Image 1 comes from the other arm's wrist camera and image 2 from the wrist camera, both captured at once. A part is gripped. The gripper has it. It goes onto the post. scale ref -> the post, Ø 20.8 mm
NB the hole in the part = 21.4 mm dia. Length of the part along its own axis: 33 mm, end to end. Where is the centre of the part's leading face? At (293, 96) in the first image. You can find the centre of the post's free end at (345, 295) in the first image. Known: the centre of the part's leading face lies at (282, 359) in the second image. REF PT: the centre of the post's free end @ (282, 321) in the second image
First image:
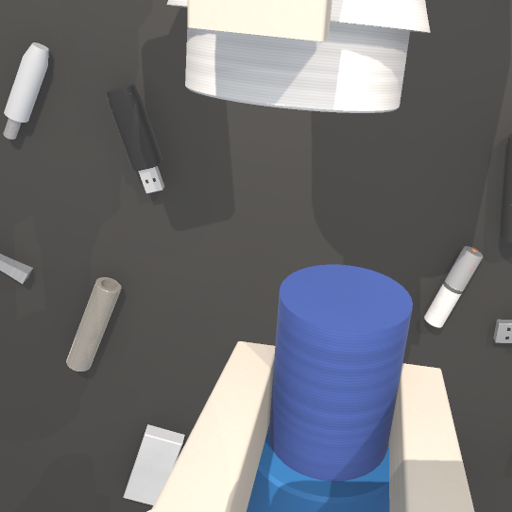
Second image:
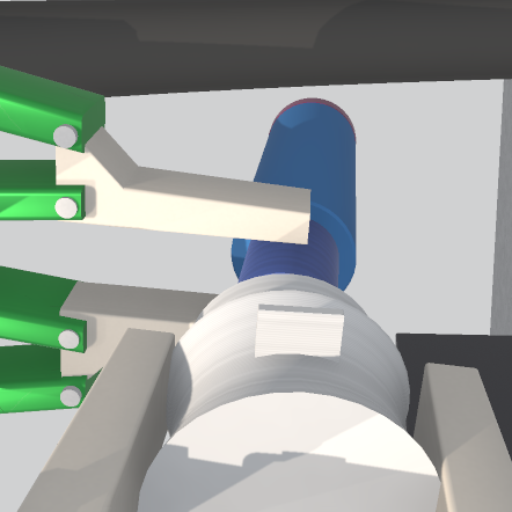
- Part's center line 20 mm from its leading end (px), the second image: (287, 446)
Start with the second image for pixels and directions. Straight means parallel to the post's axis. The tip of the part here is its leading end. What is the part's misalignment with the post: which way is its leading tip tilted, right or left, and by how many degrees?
Left, 6 degrees
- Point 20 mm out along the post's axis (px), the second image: (272, 381)
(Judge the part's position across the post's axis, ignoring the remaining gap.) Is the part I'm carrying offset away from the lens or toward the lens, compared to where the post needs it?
It's offset toward the lens.
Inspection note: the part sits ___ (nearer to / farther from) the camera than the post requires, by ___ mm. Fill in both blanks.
Nearer to, 10.9 mm
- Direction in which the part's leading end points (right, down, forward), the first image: [-0.10, 0.94, 0.32]
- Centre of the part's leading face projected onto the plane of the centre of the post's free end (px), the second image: (295, 272)
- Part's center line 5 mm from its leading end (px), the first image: (296, 59)
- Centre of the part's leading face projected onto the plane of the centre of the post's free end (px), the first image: (279, 281)
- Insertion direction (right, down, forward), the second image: [0.13, -0.34, 0.93]
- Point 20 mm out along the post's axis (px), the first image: (361, 173)
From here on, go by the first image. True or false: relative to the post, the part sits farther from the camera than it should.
True
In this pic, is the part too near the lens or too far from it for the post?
Too far
